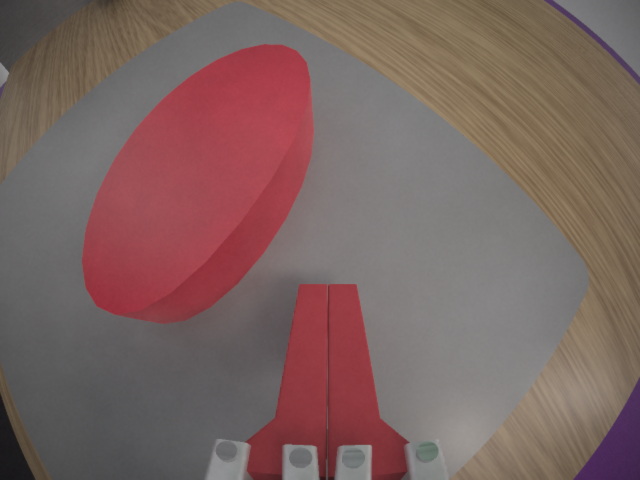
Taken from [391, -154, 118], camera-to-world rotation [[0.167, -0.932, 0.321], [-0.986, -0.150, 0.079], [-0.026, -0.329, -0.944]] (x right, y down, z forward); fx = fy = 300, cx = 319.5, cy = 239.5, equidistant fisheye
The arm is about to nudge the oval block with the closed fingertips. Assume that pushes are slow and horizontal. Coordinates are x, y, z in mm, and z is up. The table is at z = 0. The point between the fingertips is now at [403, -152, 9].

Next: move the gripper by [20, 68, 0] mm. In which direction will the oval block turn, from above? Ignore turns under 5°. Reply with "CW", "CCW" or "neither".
CW

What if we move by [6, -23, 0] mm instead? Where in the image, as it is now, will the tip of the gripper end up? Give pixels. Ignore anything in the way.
[392, 300]

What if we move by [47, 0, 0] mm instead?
[346, 193]
